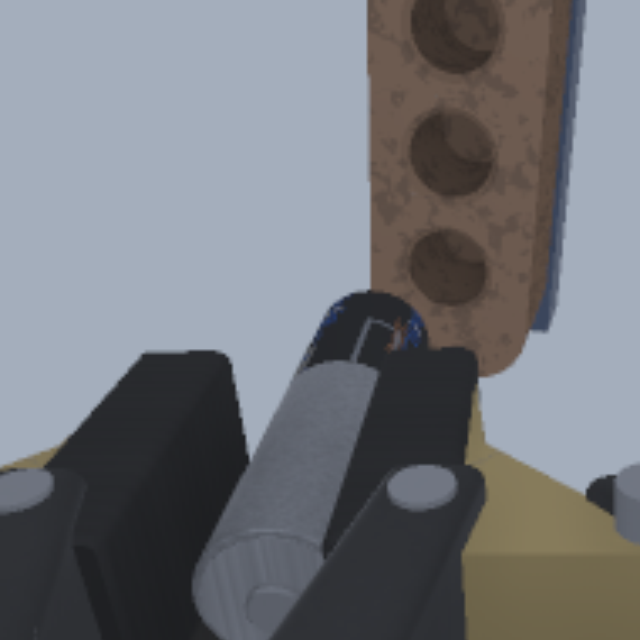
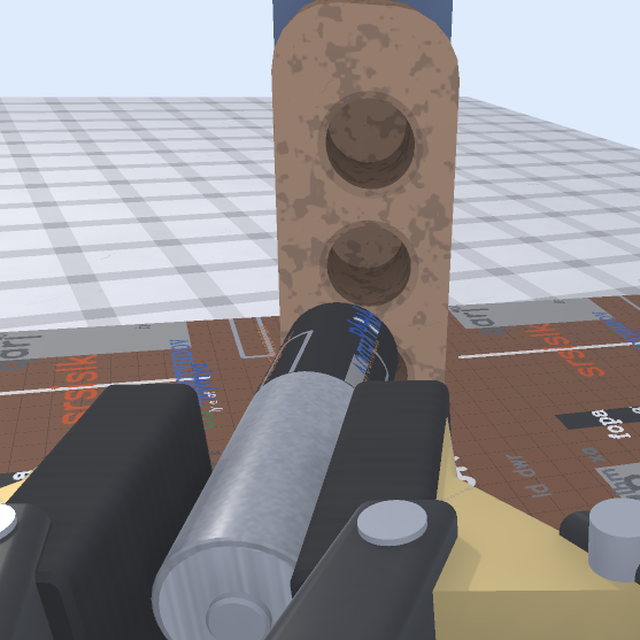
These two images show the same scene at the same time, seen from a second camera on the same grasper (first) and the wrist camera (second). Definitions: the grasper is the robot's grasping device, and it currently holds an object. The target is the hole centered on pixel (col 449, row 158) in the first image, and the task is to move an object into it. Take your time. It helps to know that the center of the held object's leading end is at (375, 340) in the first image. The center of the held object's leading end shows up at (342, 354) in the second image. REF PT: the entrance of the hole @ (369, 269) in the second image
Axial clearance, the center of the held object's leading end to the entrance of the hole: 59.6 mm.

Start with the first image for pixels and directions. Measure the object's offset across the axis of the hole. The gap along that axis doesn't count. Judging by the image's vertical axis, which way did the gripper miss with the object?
Down
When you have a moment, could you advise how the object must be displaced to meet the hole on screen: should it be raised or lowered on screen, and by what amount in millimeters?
Raised, 7.8 mm
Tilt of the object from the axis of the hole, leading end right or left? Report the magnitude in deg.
9 degrees left
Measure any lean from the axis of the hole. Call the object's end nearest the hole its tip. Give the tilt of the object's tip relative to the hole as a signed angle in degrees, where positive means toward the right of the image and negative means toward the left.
-9°
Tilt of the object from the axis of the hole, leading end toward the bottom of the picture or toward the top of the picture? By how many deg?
1 degree down
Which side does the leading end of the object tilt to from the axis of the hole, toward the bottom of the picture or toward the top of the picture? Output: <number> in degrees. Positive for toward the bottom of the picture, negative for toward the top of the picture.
1
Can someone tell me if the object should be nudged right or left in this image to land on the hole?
It should be nudged left.
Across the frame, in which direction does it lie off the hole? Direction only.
right
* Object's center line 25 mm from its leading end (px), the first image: (338, 440)
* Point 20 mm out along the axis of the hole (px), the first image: (419, 190)
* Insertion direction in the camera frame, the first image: [0.18, -0.48, 0.86]
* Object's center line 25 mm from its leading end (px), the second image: (303, 453)
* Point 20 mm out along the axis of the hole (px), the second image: (372, 304)
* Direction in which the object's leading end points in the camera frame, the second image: [0.02, -0.47, 0.88]
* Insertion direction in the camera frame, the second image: [-0.14, -0.44, 0.89]
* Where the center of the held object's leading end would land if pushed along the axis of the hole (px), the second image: (341, 229)
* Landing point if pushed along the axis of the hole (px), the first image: (474, 200)
